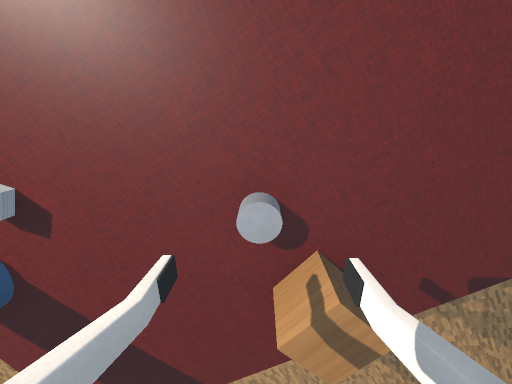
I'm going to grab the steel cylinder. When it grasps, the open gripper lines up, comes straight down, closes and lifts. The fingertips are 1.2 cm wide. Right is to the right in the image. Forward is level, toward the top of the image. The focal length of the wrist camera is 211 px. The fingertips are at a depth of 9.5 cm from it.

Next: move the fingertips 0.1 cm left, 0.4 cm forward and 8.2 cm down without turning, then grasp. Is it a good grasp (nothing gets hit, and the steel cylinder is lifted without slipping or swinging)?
No.
